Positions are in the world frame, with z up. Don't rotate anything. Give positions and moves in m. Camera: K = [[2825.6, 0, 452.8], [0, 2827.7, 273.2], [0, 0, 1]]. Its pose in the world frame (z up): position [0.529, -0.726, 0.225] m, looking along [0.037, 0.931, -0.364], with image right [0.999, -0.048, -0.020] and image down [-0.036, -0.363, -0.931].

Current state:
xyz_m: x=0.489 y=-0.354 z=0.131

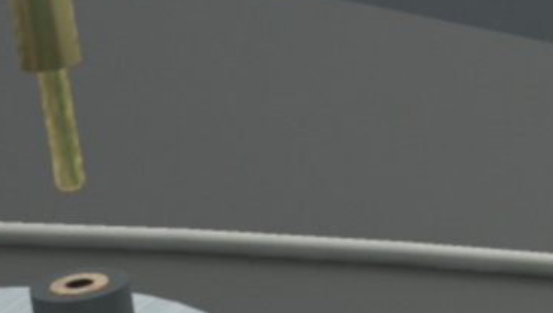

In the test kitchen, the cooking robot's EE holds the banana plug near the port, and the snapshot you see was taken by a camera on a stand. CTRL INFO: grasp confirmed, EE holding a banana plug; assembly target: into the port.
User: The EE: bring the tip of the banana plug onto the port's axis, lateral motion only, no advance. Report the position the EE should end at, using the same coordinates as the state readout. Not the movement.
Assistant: x=0.488 y=-0.353 z=0.131
